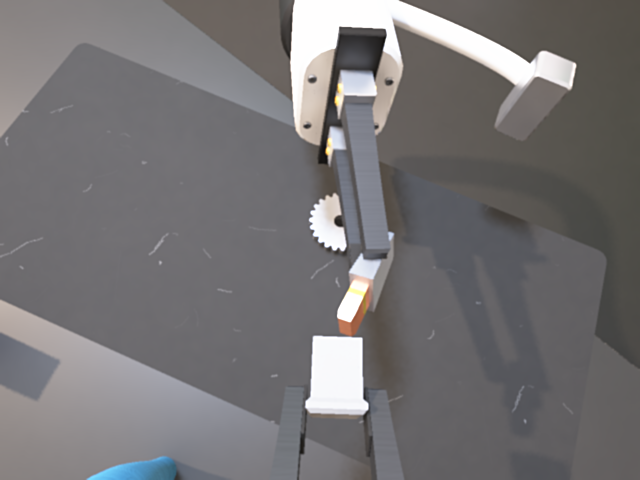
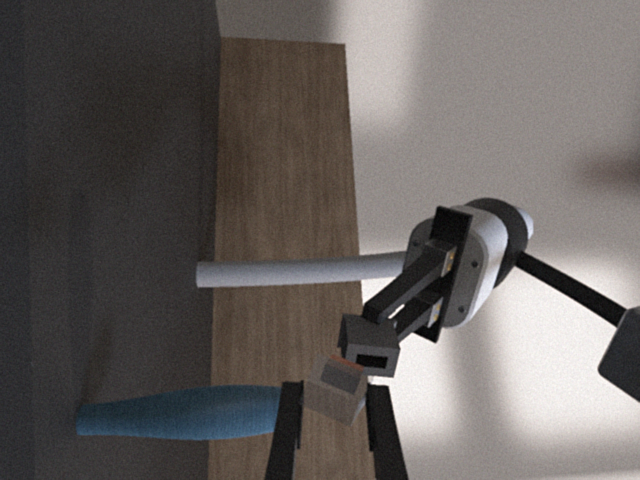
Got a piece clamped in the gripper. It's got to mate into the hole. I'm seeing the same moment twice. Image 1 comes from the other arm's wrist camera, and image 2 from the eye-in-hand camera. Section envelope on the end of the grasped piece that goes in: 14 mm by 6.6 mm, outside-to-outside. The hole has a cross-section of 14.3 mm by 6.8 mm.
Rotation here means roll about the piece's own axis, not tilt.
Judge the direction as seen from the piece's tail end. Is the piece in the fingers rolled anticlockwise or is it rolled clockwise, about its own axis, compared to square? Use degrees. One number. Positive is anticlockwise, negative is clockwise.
-18

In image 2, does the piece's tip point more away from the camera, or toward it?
away

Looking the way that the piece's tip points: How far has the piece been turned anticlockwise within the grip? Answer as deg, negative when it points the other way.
-18

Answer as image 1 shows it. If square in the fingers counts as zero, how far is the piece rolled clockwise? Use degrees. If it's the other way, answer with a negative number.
-18

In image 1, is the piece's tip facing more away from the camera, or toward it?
toward
